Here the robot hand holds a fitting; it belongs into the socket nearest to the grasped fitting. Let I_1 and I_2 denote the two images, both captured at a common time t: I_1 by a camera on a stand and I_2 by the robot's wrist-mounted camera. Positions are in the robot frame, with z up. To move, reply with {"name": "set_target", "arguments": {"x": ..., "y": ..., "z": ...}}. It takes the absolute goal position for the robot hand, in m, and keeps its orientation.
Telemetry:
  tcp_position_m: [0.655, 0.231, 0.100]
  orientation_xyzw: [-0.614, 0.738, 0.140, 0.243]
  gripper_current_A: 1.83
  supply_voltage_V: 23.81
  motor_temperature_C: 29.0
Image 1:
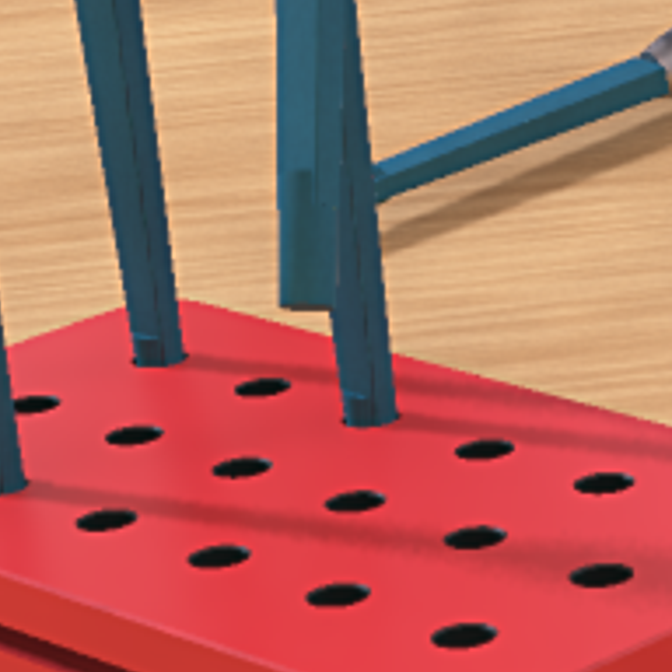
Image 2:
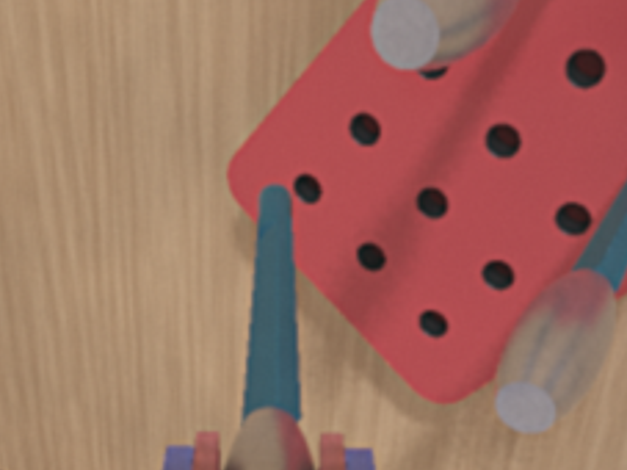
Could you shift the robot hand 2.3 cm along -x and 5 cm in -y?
{"name": "set_target", "arguments": {"x": 0.632, "y": 0.181, "z": 0.100}}
